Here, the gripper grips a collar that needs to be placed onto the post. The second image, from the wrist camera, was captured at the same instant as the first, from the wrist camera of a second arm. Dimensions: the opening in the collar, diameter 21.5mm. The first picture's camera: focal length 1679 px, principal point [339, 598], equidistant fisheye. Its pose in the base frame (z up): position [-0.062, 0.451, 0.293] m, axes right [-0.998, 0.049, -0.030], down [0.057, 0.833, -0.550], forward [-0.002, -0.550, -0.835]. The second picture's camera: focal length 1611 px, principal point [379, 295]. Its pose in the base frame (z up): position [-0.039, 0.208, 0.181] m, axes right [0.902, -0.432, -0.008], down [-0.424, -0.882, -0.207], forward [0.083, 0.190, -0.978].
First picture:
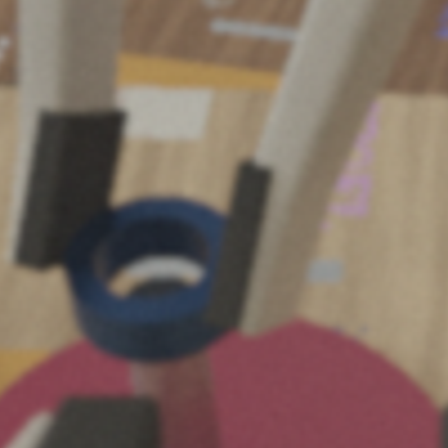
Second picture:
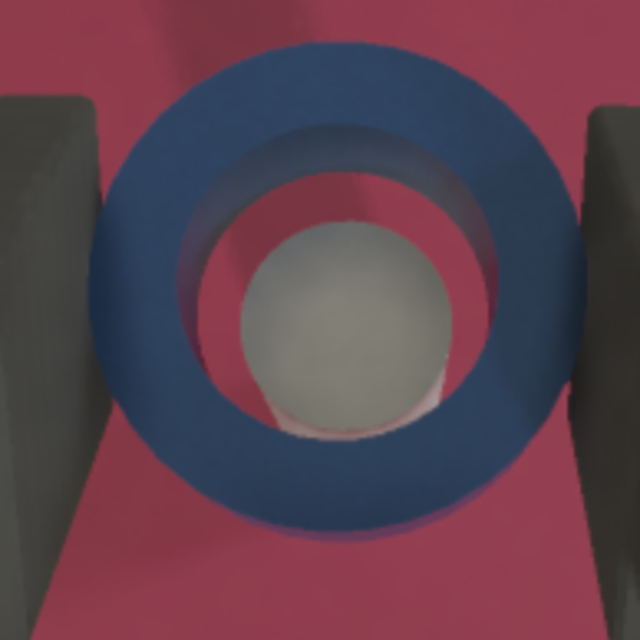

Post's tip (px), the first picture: [160, 304]
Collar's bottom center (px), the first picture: [159, 299]
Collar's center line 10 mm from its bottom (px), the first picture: [153, 262]
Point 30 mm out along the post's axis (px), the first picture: [142, 189]
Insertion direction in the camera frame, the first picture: [0.03, 0.55, 0.83]
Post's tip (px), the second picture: [346, 324]
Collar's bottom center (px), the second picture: [342, 313]
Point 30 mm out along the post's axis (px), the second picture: [331, 223]
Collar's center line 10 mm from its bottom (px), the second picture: [338, 284]
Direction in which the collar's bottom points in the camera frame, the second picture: [0.01, 0.21, 0.98]
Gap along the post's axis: 1.9 mm
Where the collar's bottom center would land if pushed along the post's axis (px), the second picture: [343, 317]
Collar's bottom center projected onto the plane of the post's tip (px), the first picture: [160, 306]
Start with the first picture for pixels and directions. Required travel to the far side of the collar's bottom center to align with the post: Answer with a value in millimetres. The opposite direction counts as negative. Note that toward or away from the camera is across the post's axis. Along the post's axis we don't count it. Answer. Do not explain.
0.5
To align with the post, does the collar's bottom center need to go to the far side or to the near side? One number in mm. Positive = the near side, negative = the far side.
-0.5
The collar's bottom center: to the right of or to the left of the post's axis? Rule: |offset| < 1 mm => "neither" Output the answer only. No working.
neither
